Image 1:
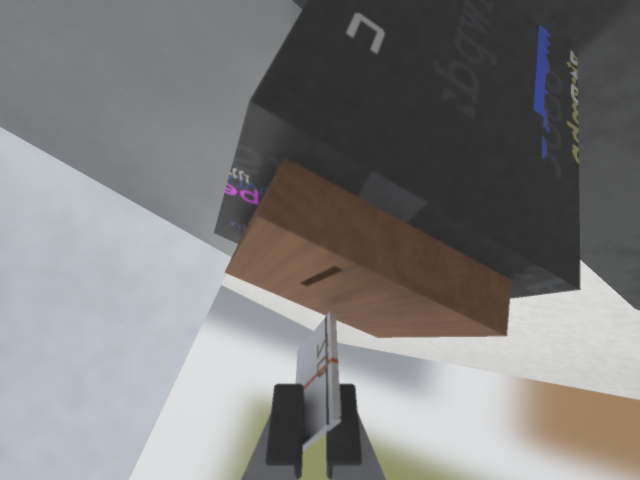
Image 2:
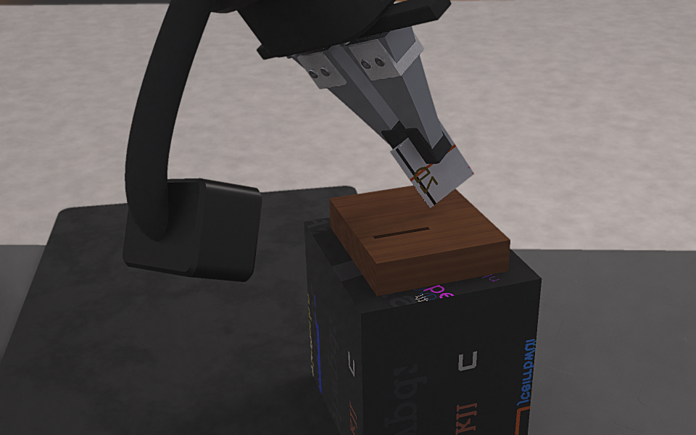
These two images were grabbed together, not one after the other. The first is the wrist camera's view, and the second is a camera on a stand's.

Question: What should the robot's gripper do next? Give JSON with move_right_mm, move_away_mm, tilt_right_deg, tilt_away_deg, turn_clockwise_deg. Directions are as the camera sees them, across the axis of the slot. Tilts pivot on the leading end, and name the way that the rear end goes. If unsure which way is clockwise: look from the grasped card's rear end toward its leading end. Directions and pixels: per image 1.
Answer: {"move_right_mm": -4.1, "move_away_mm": -31.1, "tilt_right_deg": -14, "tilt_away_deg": 29, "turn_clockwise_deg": 0}
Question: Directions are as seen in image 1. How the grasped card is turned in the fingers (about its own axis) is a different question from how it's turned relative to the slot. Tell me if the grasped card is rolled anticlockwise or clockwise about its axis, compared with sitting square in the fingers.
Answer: Clockwise
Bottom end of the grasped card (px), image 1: (315, 332)
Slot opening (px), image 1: (318, 277)
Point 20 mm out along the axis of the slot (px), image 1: (291, 356)
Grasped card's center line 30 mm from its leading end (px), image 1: (314, 431)
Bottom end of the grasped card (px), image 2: (451, 190)
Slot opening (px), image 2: (401, 232)
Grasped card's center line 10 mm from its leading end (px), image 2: (439, 173)
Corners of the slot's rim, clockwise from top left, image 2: (372, 236), (428, 226), (430, 229), (374, 238)
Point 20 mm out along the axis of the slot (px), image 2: (401, 188)
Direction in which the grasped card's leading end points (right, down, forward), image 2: [0.55, 0.71, 0.45]
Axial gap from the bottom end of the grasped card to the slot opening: 9 mm
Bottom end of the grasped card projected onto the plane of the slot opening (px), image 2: (450, 208)
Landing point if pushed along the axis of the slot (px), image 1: (323, 307)
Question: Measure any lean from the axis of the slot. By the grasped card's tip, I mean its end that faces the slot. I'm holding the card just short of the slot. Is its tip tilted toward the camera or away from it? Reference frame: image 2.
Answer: Away from the camera.
